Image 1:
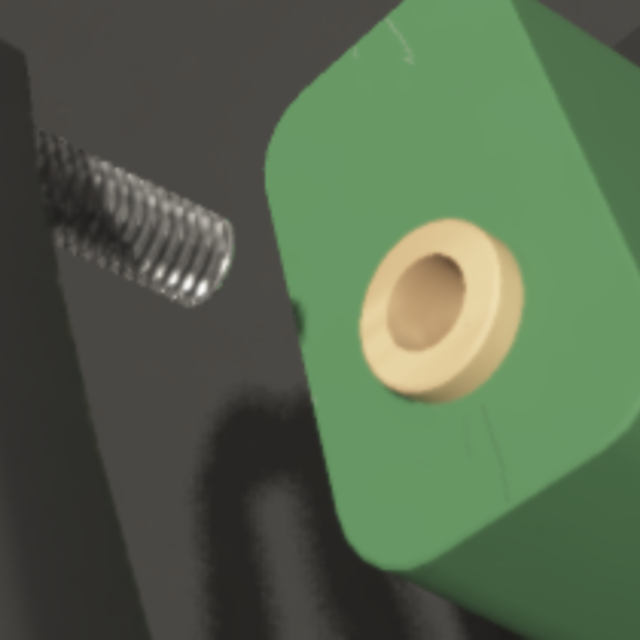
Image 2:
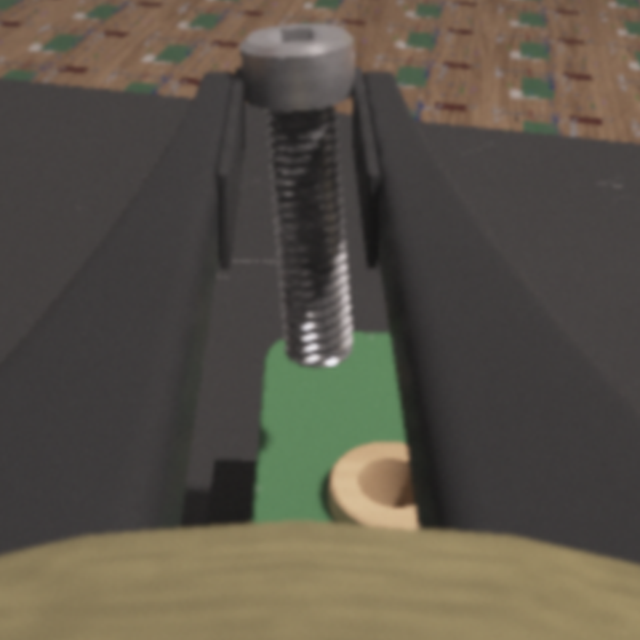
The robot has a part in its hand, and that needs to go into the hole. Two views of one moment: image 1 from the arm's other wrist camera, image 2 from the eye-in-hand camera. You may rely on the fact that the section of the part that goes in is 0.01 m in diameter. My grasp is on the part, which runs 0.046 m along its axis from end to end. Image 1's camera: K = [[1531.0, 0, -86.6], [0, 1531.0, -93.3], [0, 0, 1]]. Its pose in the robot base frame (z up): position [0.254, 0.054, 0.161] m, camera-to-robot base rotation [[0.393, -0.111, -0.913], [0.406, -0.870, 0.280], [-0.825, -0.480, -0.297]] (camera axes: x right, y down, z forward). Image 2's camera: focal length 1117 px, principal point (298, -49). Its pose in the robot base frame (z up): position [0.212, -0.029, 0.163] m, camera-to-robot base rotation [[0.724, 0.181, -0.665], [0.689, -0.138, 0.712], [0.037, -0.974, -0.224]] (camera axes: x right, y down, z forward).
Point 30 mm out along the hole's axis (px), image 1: (194, 174)
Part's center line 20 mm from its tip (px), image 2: (309, 218)
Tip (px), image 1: (209, 263)
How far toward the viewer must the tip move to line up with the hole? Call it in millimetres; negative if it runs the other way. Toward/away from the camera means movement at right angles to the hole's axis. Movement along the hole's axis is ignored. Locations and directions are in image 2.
3.1
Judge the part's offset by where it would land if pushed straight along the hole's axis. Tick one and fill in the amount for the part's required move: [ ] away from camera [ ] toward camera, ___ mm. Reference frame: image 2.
Toward camera, 3.1 mm
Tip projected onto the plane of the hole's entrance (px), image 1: (337, 332)
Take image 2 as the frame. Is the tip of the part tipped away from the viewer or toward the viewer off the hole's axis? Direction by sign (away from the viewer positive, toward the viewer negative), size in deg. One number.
-3
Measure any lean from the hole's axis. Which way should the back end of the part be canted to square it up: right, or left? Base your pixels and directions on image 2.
It should be canted right.
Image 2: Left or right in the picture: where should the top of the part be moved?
Right
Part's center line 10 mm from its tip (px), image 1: (126, 224)
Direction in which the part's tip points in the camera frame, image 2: [0.07, 0.99, 0.16]
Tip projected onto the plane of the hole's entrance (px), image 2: (313, 460)
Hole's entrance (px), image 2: (394, 482)
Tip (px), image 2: (318, 351)
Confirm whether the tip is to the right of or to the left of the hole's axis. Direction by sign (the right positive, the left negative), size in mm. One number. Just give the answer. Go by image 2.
-11.7
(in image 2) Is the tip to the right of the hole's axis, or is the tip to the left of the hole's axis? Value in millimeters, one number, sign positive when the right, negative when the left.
-11.7
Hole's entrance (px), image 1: (425, 302)
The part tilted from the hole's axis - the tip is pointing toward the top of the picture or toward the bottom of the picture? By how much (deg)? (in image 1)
Up, 3°
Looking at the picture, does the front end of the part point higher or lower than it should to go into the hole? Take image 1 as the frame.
higher
